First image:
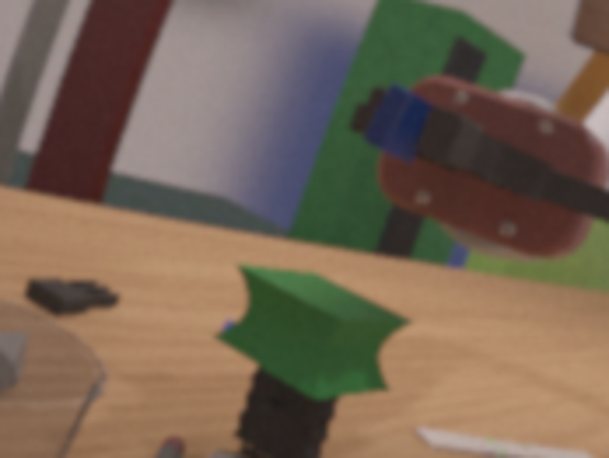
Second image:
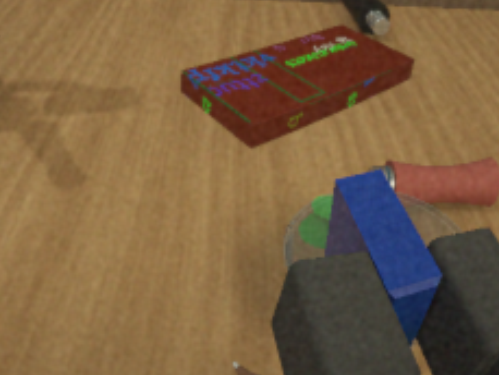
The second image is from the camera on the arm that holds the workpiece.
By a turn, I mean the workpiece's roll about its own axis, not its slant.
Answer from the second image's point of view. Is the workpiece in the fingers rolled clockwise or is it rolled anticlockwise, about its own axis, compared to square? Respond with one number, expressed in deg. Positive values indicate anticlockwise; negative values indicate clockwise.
8
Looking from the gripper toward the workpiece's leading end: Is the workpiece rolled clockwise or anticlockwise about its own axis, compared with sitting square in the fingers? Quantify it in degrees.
anticlockwise, 8 degrees
